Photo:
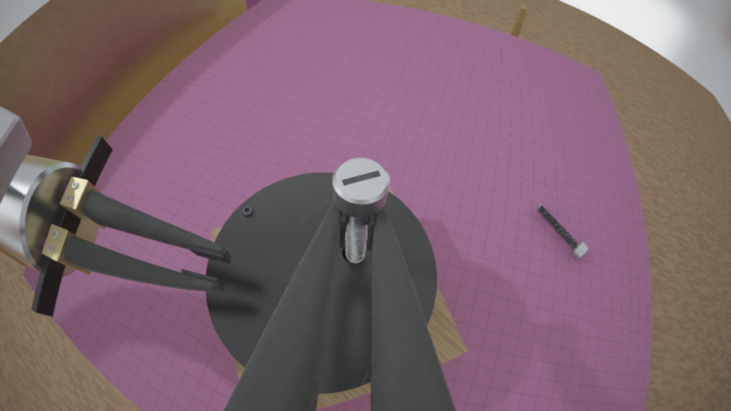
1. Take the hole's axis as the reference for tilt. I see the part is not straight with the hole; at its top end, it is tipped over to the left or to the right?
It is tipped to the right.
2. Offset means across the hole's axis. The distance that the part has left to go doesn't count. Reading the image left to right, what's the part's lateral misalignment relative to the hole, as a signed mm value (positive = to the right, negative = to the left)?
+1.3 mm
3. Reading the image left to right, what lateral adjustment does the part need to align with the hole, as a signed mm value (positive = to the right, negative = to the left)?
-1.3 mm
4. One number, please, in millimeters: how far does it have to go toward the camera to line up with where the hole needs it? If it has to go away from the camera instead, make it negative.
-1.3 mm
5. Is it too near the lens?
Yes
